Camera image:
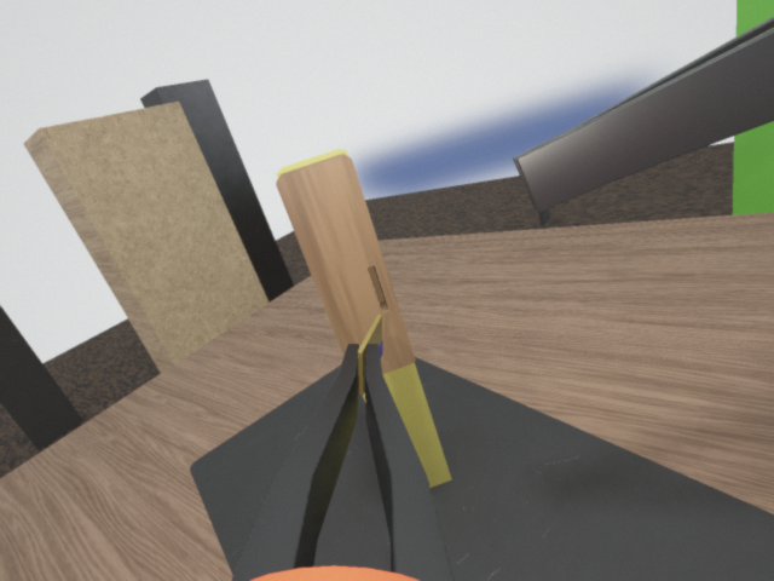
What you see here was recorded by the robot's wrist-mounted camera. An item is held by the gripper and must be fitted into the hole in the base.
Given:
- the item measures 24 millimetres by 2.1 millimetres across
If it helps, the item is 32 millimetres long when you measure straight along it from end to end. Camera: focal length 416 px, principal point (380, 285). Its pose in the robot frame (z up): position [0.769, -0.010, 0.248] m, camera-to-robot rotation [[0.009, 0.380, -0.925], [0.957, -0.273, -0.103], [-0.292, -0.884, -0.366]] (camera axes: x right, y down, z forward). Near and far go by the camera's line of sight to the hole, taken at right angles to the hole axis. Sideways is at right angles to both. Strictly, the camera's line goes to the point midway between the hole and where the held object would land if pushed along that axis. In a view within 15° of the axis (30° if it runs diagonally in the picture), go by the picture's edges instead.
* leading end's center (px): (380, 334)
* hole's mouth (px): (378, 289)
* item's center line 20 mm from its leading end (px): (368, 358)
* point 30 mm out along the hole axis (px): (389, 312)
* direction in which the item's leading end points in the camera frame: [0.27, -0.45, 0.85]
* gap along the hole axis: 1.02 cm
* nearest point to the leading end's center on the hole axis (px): (381, 296)
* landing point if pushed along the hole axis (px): (377, 326)
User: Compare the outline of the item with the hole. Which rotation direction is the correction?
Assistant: Counterclockwise
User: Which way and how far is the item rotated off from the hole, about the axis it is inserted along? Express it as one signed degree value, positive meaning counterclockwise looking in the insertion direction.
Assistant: -17°
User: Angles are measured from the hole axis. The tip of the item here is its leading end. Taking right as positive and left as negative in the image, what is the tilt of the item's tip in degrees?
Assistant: 26°
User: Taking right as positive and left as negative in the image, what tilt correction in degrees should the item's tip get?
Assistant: -26°
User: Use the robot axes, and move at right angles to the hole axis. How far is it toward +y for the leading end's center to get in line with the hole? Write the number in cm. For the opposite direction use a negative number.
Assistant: 0.66
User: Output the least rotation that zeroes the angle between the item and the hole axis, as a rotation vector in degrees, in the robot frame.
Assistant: [0, 0, 26]
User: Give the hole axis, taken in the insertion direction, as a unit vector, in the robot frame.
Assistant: [-0.99, -0.16, 0.00]
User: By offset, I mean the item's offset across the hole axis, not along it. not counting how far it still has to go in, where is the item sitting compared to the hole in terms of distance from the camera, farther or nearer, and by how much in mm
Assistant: farther, 19.1 mm
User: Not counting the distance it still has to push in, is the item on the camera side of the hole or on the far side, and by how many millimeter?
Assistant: On the far side, 19.1 mm.
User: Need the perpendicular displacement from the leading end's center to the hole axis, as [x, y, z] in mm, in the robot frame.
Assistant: [-1.1, 6.6, 19.5]
